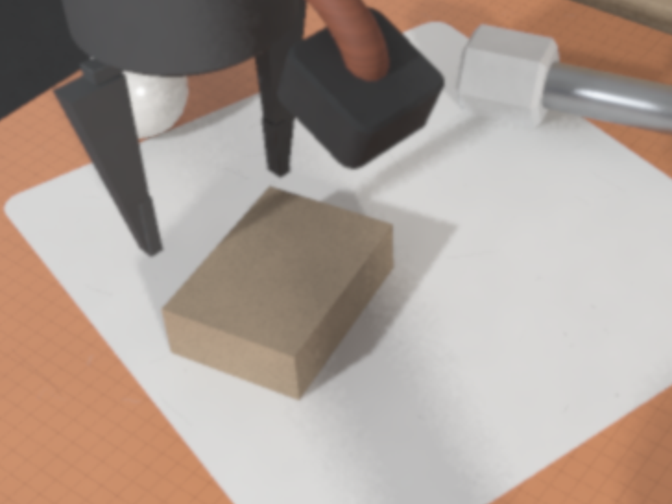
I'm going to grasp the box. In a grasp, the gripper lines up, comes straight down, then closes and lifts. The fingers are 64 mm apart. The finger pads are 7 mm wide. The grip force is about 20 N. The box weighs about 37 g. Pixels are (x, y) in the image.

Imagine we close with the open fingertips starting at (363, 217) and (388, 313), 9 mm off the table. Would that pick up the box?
No.
